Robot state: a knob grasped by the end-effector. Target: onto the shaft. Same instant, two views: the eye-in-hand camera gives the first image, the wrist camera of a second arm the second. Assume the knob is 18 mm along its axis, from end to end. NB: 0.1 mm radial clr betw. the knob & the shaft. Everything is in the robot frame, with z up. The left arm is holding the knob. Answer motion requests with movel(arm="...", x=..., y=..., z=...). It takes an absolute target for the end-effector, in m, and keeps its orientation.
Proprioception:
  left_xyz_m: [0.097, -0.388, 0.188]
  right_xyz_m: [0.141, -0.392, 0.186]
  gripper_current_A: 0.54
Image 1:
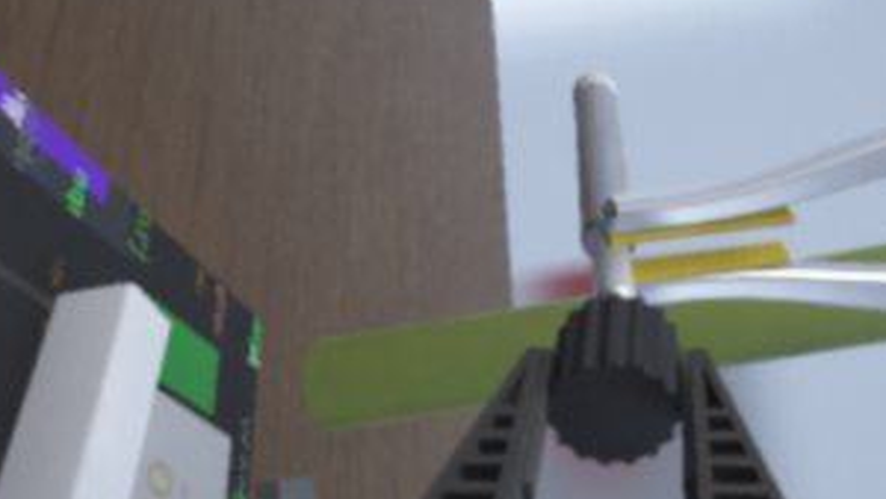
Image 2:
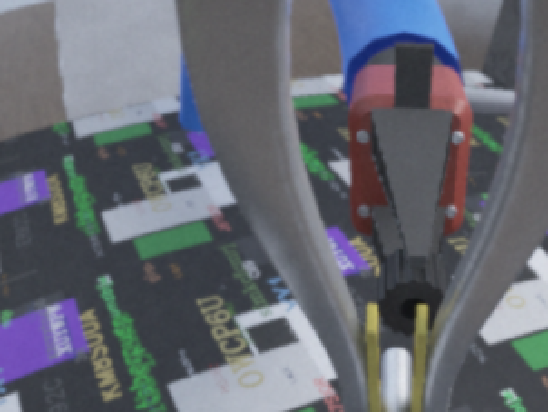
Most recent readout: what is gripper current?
0.54 A
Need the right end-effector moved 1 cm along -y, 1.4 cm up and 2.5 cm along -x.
movel(arm="right", x=0.116, y=-0.402, z=0.200)
